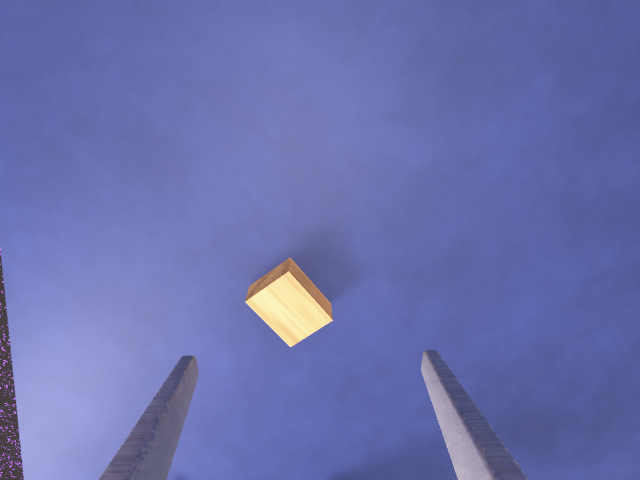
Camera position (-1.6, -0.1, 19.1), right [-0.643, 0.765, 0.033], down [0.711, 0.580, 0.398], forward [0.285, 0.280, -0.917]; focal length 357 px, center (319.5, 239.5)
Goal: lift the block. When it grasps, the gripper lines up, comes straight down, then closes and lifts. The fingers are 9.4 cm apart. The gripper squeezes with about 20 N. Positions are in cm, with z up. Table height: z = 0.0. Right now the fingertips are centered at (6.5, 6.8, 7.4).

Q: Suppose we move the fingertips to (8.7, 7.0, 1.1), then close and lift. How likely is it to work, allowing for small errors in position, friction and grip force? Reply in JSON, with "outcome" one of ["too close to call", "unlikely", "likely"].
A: {"outcome": "likely"}

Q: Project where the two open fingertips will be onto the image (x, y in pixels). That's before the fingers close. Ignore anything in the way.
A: (210, 312) and (367, 308)

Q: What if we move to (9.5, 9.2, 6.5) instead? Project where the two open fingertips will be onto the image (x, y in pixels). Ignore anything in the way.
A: (211, 412) and (405, 406)

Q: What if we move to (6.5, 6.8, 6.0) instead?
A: (206, 343) and (412, 338)

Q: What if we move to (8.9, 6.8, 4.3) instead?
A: (189, 350) and (371, 346)

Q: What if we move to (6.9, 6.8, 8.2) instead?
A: (187, 385) and (421, 379)
